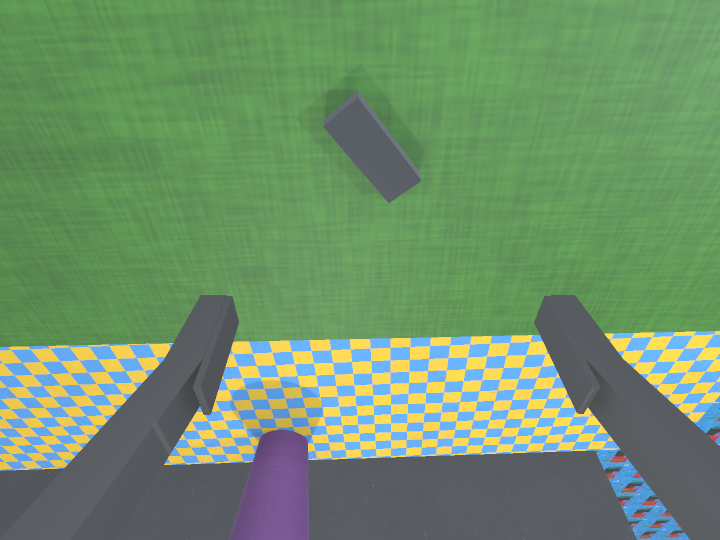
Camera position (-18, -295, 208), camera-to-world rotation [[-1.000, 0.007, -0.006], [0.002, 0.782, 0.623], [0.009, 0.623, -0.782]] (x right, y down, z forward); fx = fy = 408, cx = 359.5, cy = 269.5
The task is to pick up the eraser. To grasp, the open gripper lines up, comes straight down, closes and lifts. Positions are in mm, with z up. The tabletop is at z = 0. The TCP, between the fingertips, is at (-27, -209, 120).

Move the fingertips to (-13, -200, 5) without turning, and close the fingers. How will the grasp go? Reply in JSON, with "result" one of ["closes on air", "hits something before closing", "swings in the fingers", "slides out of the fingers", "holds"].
{"result": "holds"}

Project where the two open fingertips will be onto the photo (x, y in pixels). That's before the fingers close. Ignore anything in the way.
(262, 171) and (432, 171)

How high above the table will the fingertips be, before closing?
5 mm

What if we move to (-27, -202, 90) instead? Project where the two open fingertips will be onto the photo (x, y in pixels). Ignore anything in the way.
(258, 265) and (504, 265)

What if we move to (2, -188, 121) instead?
(159, 359) and (434, 358)

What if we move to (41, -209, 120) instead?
(7, 310) and (312, 310)

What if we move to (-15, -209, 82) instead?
(225, 238) and (469, 239)
